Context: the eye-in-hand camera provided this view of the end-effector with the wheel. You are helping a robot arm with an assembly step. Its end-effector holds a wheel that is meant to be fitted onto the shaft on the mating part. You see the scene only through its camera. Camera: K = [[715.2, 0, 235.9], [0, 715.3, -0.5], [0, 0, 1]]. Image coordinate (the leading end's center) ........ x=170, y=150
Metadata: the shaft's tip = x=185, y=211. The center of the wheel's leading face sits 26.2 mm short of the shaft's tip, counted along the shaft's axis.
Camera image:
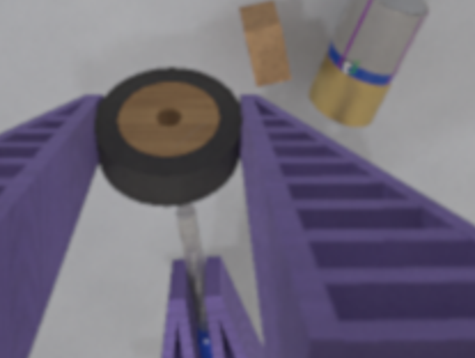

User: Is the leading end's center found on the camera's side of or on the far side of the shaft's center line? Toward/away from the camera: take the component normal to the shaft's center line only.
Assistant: Camera's side
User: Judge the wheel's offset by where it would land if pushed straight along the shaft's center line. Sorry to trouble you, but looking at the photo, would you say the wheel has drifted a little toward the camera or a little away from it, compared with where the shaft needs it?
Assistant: toward
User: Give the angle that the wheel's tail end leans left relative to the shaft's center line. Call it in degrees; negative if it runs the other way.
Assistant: -6
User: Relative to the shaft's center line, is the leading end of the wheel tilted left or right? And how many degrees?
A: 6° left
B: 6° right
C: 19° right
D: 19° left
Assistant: A
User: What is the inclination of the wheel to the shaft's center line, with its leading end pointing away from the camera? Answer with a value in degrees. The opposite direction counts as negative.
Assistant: 6
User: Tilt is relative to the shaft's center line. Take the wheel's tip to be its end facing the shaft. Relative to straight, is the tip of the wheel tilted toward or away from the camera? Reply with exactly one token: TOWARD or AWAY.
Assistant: AWAY
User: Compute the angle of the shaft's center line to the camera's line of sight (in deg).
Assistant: 42
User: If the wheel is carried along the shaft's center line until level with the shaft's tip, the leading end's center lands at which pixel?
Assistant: x=184, y=226
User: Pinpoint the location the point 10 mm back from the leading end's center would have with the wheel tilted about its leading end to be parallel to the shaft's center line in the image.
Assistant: x=164, y=117
